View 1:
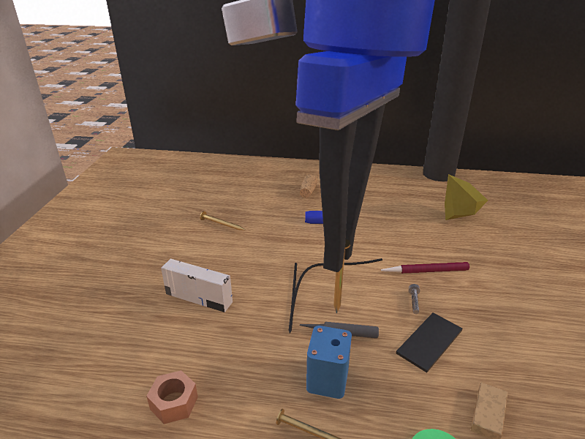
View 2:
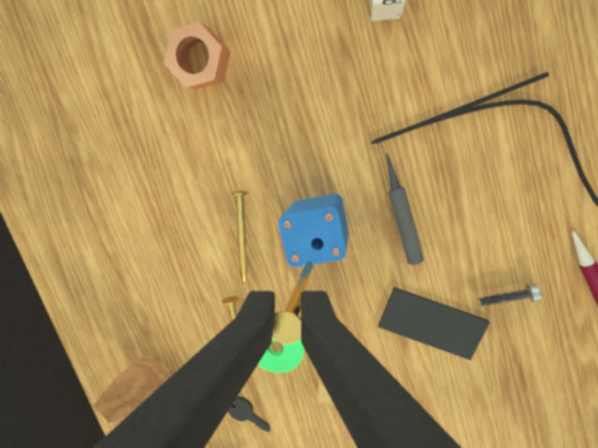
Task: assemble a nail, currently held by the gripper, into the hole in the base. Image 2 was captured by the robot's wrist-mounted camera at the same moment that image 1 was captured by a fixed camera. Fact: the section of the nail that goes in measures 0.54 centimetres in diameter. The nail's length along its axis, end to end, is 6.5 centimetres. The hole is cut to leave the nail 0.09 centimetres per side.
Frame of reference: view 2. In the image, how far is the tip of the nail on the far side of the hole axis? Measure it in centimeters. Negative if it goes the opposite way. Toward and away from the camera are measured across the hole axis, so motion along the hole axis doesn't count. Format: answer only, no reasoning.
-0.08

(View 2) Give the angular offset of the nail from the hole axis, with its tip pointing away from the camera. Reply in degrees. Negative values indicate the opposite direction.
0.0
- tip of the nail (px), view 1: [336, 312]
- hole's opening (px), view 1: [335, 342]
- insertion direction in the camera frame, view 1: [0.00, 0.84, 0.54]
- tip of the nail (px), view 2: [310, 261]
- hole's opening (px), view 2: [317, 244]
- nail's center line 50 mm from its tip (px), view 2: [293, 308]
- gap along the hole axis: 3.13 cm
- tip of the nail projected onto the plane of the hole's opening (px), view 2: [317, 242]
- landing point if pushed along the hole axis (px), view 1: [334, 342]
